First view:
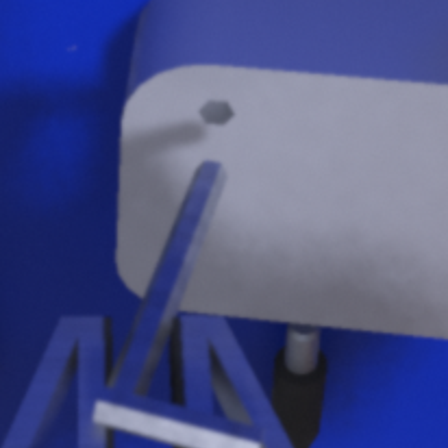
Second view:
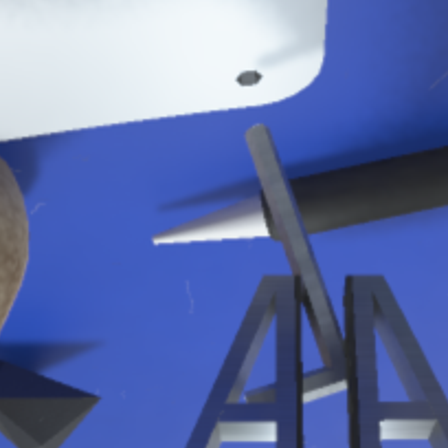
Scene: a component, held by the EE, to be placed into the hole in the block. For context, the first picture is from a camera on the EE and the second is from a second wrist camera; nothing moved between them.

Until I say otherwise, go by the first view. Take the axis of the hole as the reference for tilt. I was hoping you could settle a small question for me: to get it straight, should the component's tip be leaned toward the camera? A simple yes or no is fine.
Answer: Yes

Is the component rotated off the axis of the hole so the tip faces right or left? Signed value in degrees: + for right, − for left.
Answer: 10.0

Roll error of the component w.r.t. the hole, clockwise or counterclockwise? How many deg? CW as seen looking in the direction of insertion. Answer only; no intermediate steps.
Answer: 0.0°
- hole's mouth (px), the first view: [216, 112]
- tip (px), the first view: [212, 171]
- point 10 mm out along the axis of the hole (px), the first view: [211, 172]
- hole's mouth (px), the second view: [249, 78]
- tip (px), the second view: [256, 129]
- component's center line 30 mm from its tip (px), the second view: [323, 321]
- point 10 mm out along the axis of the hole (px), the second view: [257, 132]
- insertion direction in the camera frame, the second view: [-0.13, -0.90, 0.40]
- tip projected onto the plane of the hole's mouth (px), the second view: [248, 77]
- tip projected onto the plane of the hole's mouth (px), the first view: [217, 113]
